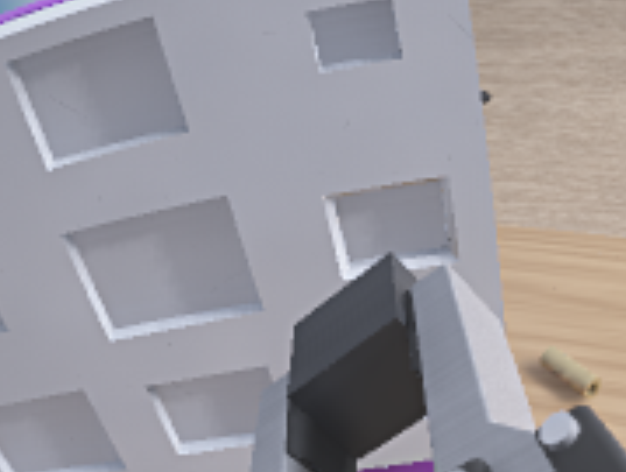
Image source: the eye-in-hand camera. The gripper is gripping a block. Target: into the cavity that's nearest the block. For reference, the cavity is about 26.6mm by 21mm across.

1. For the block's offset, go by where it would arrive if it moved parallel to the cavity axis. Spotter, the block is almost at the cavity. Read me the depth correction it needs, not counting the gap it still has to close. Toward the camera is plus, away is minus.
-2.9 mm
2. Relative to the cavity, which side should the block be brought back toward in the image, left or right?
Right
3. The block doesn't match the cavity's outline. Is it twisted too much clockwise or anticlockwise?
anticlockwise
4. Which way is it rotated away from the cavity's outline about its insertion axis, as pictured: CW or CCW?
CCW
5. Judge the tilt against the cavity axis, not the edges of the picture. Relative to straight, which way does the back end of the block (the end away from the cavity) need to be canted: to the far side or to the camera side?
Far side
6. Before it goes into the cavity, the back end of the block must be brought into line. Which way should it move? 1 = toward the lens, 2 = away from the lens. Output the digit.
2
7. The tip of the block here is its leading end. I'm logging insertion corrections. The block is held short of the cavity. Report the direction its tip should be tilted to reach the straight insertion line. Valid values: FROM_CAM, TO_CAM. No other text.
TO_CAM
